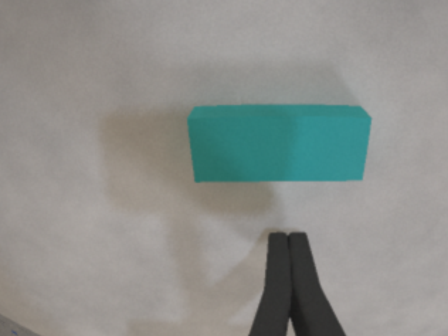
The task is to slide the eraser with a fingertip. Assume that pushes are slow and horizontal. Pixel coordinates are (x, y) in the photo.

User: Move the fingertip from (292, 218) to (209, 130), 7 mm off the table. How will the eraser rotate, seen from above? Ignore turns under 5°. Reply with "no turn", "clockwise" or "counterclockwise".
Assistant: clockwise
